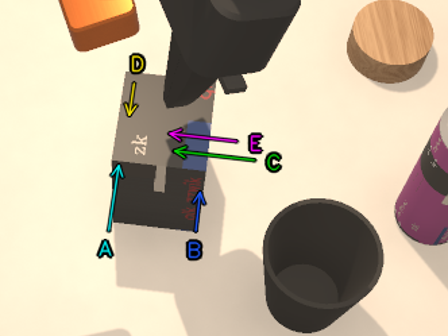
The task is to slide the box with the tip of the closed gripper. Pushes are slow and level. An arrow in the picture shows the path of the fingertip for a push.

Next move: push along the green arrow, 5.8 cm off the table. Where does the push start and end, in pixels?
From (254, 160) to (174, 151)

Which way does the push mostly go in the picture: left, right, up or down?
left

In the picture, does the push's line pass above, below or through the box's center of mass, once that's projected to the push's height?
Through it

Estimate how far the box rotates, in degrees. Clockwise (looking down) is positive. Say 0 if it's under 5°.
0
